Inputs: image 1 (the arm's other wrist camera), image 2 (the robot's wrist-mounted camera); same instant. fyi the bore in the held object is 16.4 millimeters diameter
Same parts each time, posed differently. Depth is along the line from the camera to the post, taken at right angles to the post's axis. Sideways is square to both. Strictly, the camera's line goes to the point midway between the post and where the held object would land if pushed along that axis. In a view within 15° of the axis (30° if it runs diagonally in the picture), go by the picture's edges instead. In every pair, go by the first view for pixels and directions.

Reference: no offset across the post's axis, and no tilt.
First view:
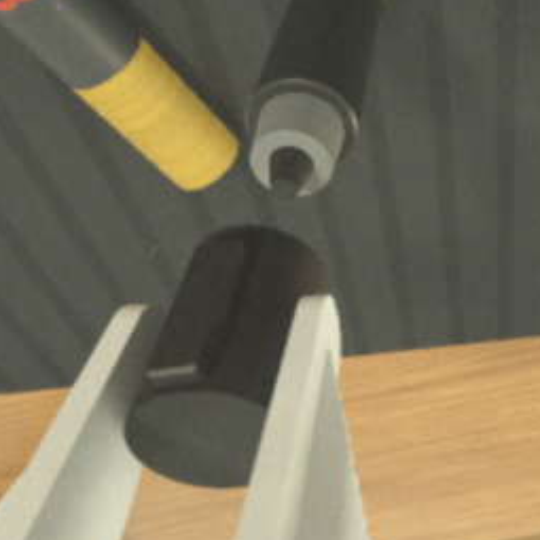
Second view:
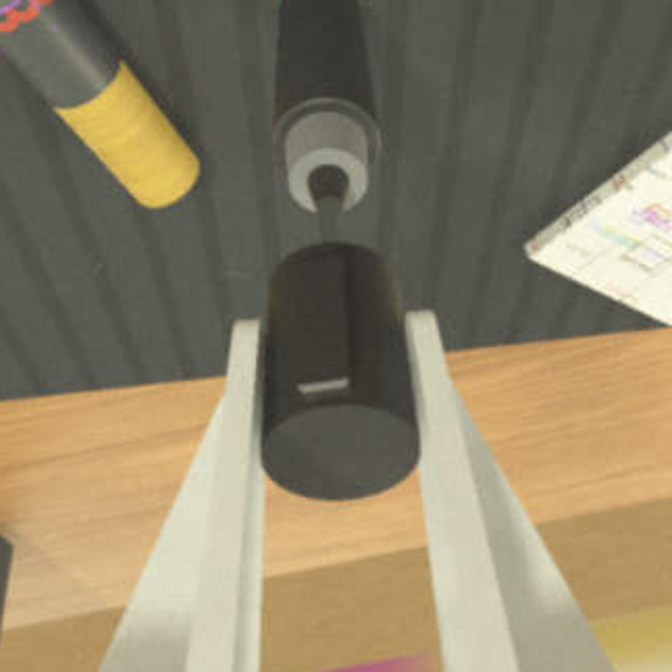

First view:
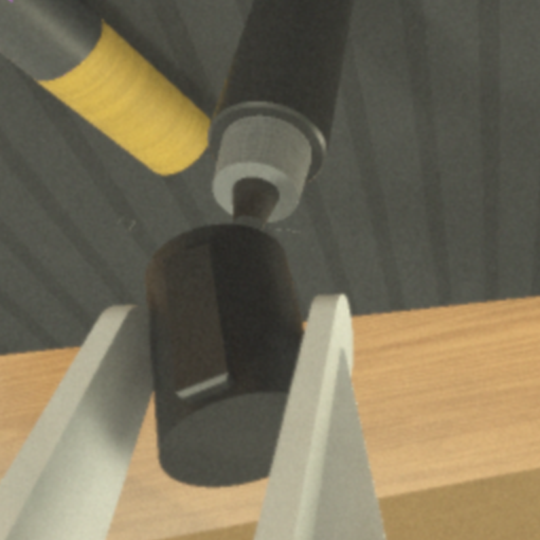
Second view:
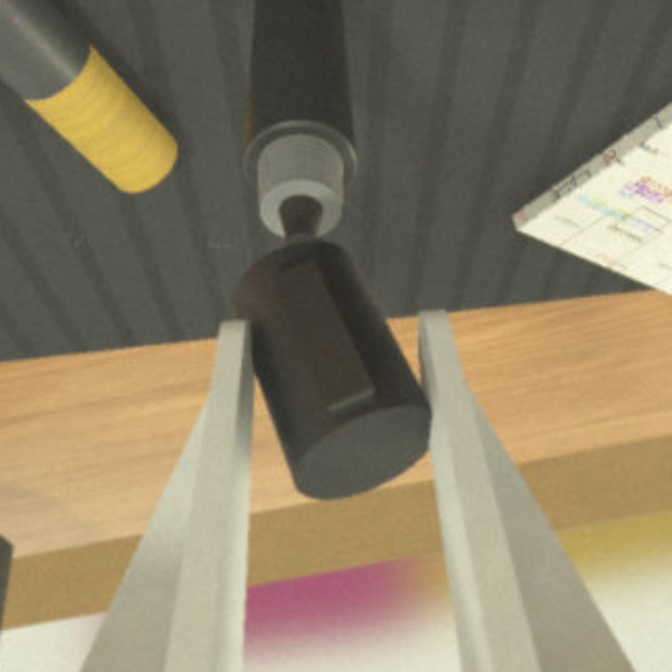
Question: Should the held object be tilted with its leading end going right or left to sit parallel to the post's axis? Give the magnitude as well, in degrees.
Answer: right, 16.6 degrees
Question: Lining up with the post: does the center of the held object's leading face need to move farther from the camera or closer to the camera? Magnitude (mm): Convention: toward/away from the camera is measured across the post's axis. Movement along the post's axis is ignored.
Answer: farther, 3.6 mm
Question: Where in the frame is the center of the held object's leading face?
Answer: [218, 271]
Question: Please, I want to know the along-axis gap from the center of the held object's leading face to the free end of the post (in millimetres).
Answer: 13.2 mm

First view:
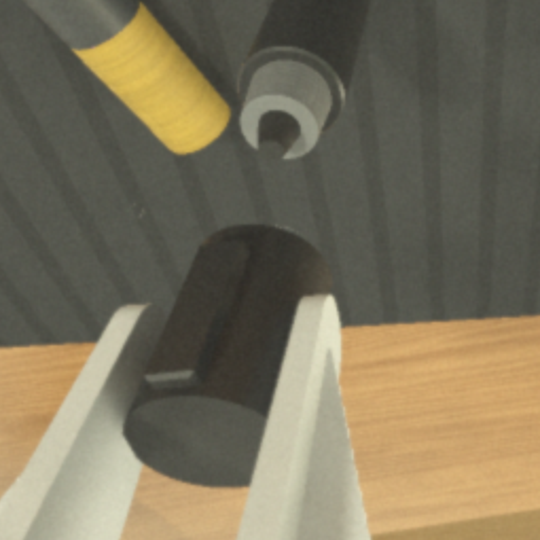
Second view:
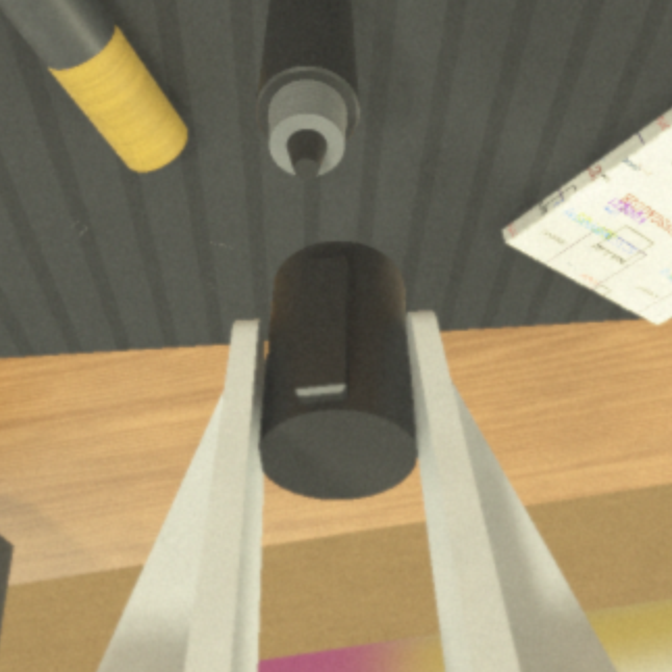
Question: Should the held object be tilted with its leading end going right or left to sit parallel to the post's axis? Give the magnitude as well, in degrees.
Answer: left, 0.8 degrees
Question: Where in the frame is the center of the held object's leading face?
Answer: [265, 272]
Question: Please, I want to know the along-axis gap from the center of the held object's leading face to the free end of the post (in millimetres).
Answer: 30.1 mm

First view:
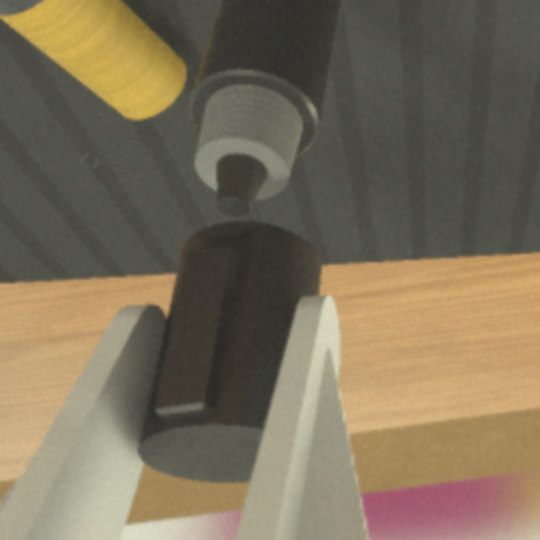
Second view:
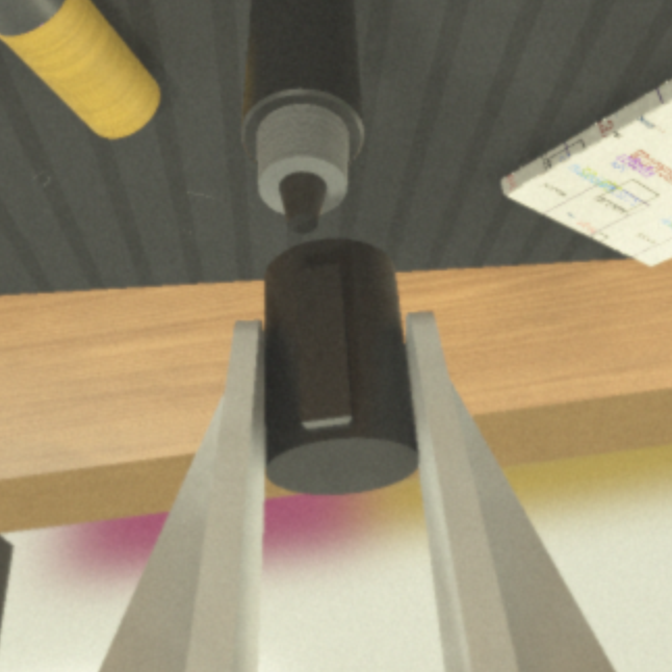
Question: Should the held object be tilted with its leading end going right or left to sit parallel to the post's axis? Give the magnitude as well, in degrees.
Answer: right, 2.8 degrees
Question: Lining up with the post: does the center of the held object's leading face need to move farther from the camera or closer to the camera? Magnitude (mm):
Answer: closer, 0.5 mm
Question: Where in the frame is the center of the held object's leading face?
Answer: [253, 260]
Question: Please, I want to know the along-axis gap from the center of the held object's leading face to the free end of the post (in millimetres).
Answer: 8.4 mm

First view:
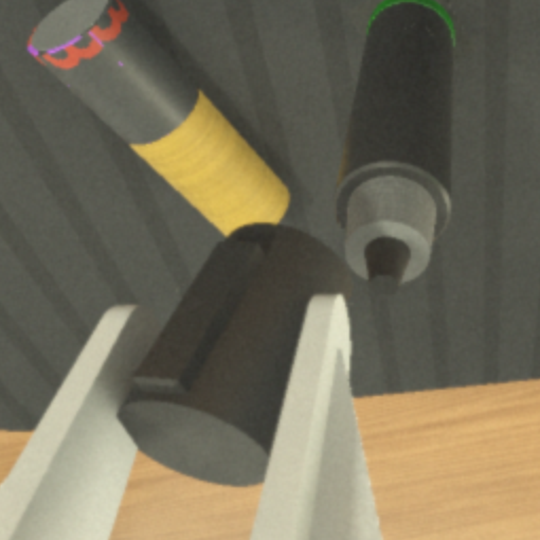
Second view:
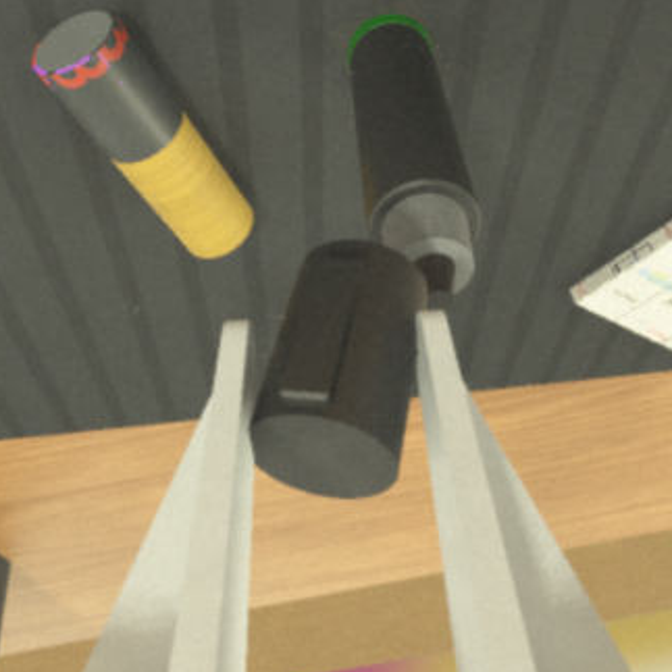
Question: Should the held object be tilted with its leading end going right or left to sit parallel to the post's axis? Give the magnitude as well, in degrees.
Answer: left, 12.0 degrees
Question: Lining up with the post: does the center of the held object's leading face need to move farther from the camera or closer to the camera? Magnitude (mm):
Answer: farther, 5.0 mm
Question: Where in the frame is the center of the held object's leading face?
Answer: [288, 268]
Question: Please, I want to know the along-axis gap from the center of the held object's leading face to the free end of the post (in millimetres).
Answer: 4.5 mm

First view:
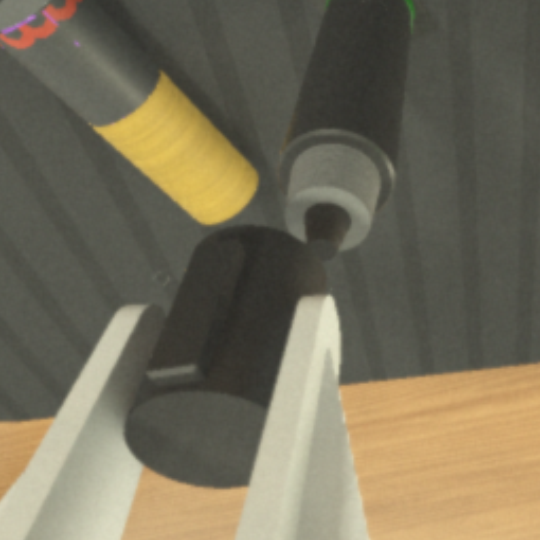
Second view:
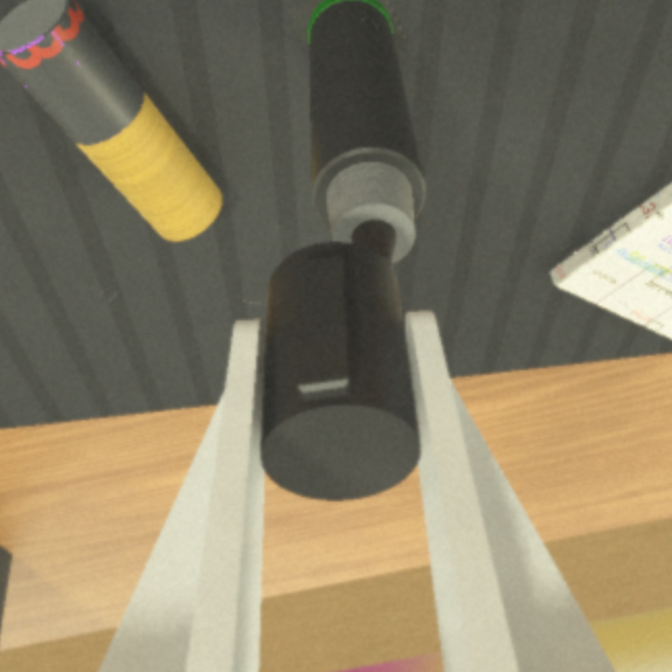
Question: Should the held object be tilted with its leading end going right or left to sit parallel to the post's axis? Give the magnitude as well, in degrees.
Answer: 0.0 degrees
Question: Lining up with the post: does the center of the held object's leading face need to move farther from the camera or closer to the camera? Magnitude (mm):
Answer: farther, 0.6 mm
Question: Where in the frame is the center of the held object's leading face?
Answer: [259, 274]
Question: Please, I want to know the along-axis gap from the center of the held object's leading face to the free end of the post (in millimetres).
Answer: 8.5 mm
